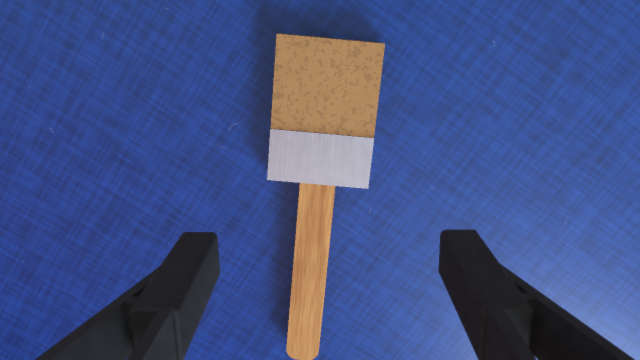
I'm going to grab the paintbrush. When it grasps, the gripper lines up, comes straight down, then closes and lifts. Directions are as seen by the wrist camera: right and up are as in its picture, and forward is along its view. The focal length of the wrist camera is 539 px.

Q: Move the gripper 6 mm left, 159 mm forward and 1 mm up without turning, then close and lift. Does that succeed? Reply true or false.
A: true
